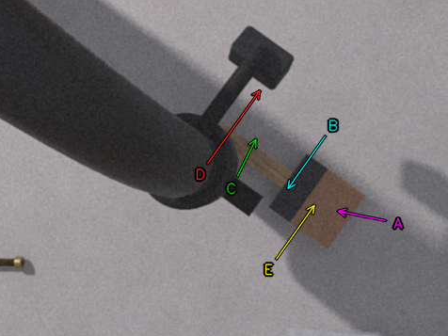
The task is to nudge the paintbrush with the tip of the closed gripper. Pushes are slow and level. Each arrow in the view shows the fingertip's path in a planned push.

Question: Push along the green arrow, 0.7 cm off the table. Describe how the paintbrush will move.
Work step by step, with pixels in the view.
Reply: The push goes from (237, 176) to (255, 139).
In the view, it goes mostly up.
The center of mass is at (292, 183).
The push's line passes left of the center of mass.
Pushing up, left of the center of mass, turns it clockwise.
Answer: It slides, and turns clockwise by about 20° (seen from above).
